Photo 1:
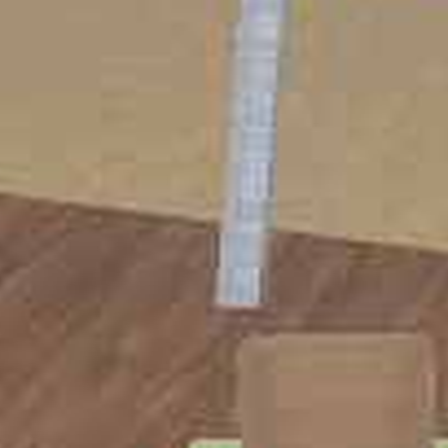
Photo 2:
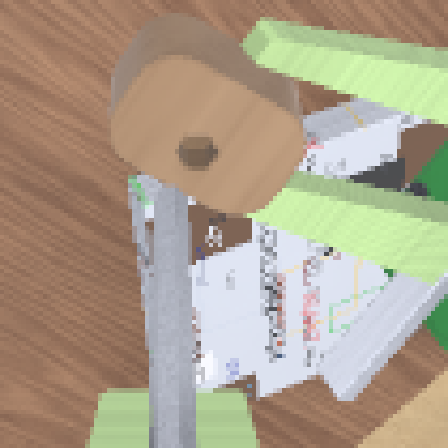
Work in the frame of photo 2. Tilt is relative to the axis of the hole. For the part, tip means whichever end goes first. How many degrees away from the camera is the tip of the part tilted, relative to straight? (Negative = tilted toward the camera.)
6.3°

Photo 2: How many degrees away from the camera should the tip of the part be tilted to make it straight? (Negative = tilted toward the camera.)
-6.3°

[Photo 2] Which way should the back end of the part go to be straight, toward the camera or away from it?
Away from the camera, by 6.3°.

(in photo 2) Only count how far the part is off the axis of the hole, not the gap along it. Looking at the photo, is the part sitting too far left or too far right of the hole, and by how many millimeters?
Too far left, 4 mm

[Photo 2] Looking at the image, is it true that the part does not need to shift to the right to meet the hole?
No

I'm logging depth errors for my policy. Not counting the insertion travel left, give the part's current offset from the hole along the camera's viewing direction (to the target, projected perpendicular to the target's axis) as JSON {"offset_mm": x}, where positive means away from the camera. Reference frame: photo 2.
{"offset_mm": 6}

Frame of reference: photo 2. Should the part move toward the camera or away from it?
toward
